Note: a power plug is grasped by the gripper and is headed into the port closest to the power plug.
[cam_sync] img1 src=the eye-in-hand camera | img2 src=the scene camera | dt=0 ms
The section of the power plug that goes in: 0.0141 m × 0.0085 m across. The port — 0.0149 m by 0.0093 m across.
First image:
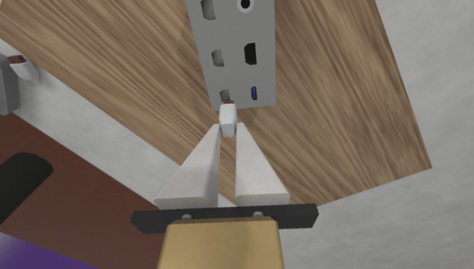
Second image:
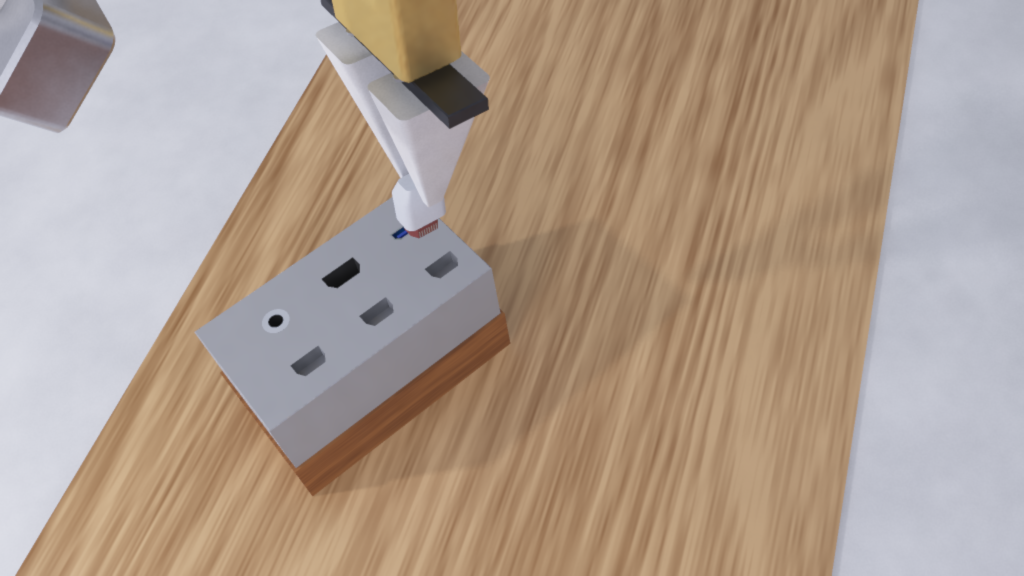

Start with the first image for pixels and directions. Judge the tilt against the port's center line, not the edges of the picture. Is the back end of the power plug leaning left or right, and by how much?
Right, 5°
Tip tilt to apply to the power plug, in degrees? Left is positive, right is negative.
-5°
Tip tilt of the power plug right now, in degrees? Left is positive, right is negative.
+5°
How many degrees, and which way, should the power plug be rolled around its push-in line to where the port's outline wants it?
4° counterclockwise.
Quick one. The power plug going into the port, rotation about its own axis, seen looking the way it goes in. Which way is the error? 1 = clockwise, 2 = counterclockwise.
1
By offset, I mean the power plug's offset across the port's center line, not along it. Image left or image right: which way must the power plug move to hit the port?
Image left
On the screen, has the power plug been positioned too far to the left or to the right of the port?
It has been positioned too far to the right.
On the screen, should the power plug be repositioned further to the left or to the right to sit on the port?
It should be repositioned further to the left.
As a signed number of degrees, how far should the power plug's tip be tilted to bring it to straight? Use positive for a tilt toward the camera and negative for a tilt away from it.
-5°
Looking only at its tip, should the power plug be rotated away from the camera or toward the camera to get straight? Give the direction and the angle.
Away from the camera, 5°
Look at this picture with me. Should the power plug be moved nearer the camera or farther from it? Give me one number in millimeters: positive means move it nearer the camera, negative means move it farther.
-3.5 mm
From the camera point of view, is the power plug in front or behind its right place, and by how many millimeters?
In front, 3.5 mm
